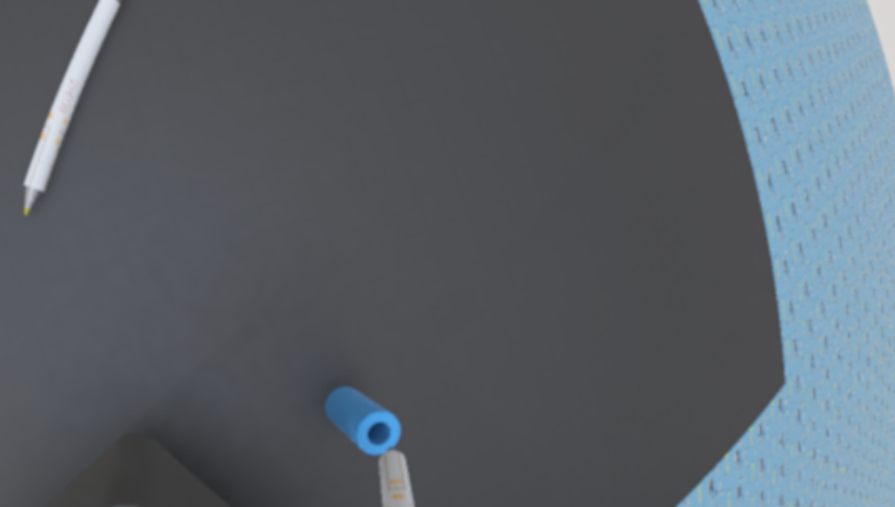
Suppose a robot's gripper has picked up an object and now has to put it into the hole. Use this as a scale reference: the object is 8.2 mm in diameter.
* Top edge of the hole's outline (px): (379, 421)
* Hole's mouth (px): (379, 433)
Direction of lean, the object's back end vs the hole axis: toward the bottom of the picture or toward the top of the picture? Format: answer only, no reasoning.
Down
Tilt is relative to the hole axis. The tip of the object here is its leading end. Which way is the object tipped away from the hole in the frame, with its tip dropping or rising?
rising
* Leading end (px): (390, 447)
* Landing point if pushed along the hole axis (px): (377, 437)
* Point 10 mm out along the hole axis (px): (390, 442)
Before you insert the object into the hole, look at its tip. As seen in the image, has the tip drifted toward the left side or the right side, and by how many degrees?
The right side, 19 degrees
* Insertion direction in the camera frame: [-0.34, 0.09, 0.94]
